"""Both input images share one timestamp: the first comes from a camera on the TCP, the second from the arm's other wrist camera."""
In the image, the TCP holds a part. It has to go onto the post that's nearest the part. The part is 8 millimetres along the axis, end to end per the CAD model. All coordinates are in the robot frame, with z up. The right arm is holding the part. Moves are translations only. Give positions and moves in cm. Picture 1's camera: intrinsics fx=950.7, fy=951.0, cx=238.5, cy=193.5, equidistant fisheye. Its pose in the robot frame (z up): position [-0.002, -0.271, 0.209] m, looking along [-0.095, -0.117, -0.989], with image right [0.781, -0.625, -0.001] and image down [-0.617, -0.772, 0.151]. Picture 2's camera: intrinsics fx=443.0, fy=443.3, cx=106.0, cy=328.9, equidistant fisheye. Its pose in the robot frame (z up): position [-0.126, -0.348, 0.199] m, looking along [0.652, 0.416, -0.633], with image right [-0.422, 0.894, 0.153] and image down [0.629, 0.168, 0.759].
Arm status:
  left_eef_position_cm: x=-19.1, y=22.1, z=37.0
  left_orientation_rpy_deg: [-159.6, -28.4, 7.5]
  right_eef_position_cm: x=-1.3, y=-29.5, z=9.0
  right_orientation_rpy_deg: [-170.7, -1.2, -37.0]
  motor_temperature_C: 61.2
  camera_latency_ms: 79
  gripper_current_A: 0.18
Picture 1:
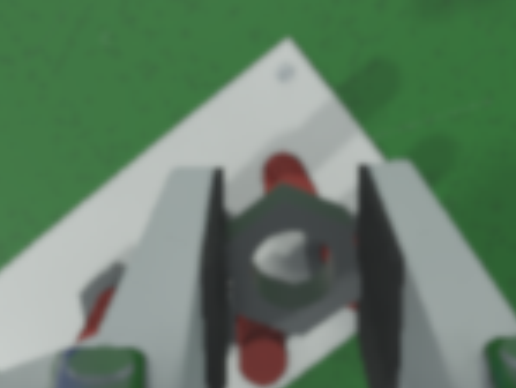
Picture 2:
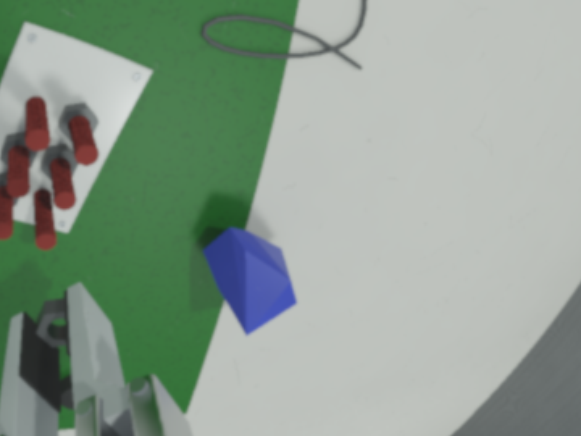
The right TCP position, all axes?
x=-1.3, y=-29.5, z=9.0
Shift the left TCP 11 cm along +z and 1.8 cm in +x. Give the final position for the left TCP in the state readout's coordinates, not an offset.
x=-17.3, y=22.1, z=48.0
